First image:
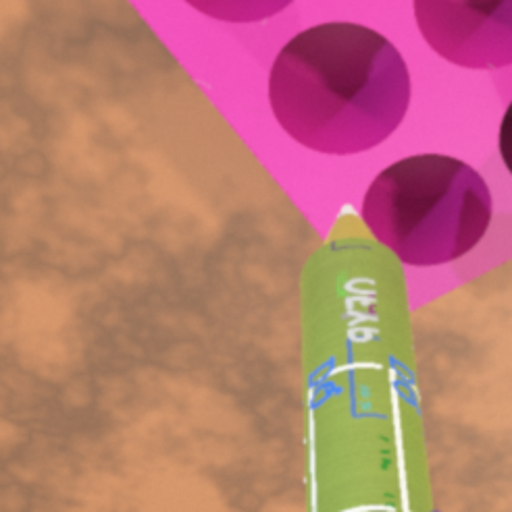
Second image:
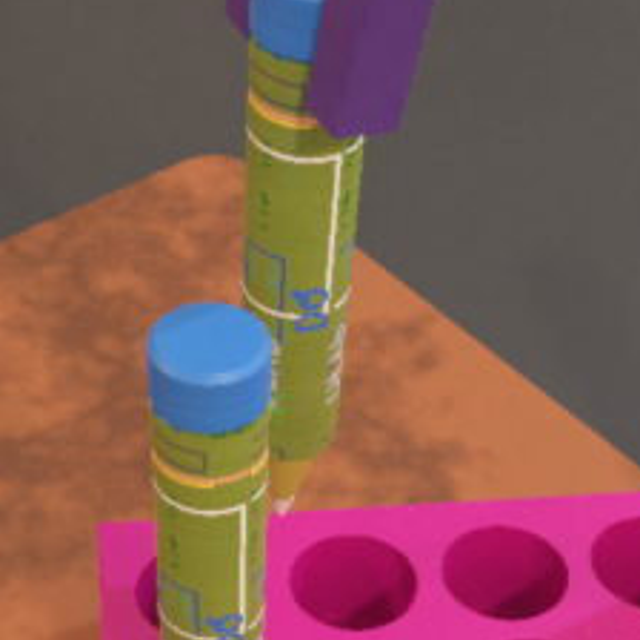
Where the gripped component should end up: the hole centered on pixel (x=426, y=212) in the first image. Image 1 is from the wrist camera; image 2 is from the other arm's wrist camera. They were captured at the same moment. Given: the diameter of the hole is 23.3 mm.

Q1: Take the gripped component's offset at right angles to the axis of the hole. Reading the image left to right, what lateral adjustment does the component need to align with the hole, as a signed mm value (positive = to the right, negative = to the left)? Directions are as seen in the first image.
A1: +13.5 mm
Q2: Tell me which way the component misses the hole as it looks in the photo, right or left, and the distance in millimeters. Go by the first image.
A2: Left, 13.5 millimeters
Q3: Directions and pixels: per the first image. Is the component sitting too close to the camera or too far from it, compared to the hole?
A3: Too close
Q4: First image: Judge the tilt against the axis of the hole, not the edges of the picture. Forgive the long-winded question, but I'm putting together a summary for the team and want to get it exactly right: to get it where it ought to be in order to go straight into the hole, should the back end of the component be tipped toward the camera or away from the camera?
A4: Away
